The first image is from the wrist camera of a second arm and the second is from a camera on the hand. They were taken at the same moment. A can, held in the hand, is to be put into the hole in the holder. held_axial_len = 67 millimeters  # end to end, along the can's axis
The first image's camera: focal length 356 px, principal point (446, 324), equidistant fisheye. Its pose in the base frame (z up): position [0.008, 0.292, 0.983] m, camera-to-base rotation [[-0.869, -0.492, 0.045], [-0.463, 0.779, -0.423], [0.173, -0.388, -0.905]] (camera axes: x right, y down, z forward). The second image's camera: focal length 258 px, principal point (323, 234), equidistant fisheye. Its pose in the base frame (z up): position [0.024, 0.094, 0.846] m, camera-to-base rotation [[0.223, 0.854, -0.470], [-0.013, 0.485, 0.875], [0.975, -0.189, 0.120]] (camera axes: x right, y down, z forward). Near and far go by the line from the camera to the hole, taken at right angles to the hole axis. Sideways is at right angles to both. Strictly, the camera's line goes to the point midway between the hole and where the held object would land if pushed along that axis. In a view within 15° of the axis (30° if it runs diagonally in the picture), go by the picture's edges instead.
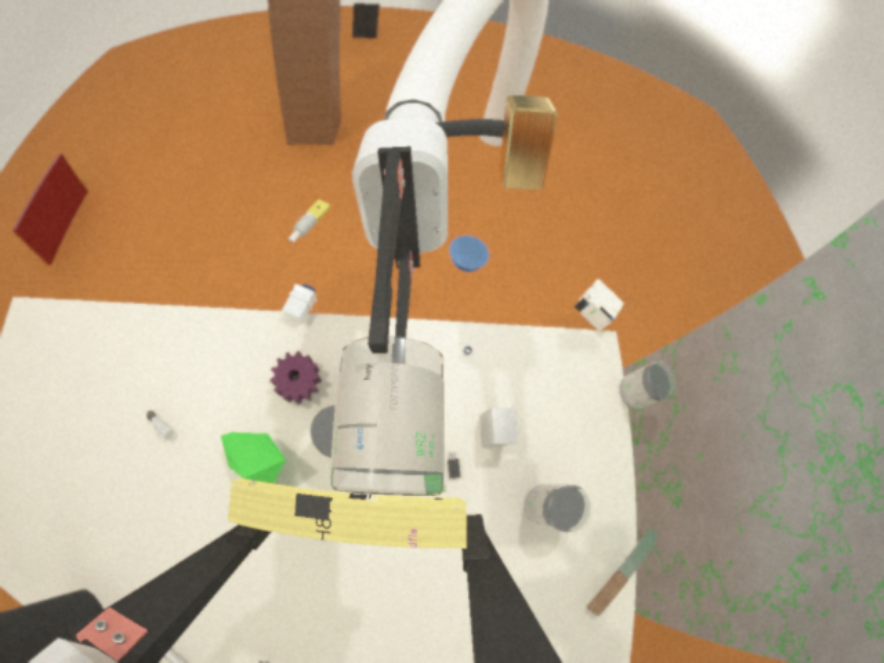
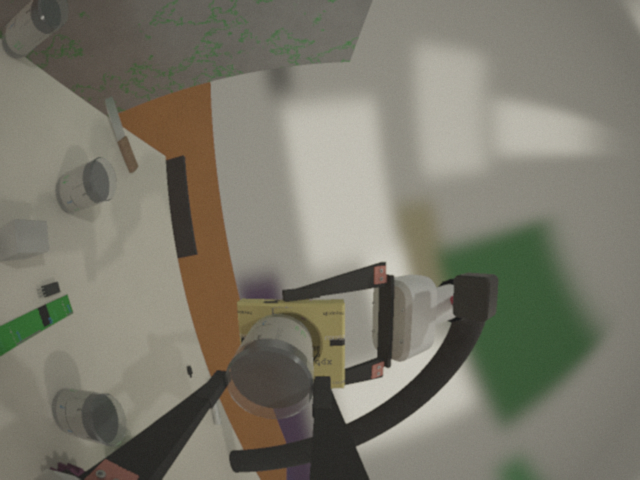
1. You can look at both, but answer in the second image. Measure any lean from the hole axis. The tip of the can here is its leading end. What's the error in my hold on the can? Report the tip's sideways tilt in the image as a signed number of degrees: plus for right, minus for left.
-4°
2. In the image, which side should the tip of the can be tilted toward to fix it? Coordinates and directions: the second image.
Right
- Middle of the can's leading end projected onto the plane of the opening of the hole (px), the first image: (386, 500)
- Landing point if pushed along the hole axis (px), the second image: (280, 341)
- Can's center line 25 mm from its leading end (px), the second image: (276, 356)
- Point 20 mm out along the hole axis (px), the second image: (284, 354)
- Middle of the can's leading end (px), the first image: (387, 493)
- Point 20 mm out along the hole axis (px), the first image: (382, 455)
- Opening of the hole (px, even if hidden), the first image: (380, 499)
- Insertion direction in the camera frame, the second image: [0.01, 0.02, 1.00]
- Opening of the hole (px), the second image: (288, 344)
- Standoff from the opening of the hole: 0.30 cm
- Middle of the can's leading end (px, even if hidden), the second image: (279, 343)
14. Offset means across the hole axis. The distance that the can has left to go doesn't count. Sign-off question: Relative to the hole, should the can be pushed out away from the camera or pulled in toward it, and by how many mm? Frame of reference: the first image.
In toward the camera, 5.7 mm
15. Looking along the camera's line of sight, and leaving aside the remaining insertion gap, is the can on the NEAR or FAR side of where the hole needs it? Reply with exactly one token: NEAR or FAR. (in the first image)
FAR
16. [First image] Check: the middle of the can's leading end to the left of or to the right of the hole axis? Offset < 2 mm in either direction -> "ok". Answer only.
Right
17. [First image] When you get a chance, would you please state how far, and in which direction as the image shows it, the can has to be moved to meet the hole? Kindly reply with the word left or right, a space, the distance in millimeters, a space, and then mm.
left 2.8 mm
